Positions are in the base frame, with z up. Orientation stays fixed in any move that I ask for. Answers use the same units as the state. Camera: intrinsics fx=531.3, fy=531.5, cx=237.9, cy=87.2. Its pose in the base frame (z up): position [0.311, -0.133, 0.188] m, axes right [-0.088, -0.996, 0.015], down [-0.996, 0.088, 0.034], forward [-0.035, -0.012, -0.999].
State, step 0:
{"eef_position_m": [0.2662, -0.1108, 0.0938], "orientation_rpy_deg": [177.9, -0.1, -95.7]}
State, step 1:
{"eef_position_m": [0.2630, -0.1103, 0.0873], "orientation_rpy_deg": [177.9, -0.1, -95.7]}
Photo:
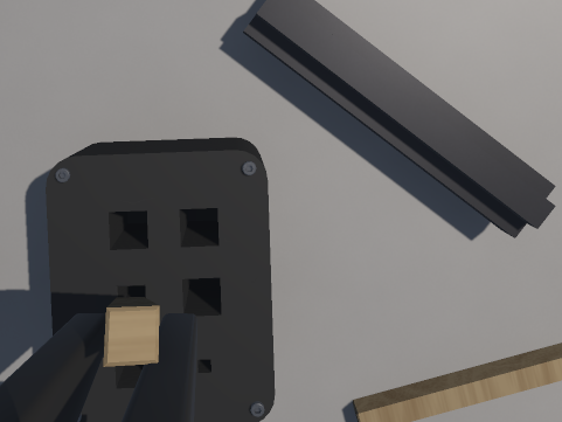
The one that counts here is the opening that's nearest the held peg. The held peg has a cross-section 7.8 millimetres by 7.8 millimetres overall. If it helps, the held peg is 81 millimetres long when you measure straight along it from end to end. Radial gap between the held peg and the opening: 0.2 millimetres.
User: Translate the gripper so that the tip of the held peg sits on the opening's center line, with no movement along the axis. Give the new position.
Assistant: [0.2631, -0.1094, 0.0873]

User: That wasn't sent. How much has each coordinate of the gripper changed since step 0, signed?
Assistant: [-0.0032, 0.0005, -0.0065]

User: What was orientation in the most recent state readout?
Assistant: [177.9, -0.1, -95.7]
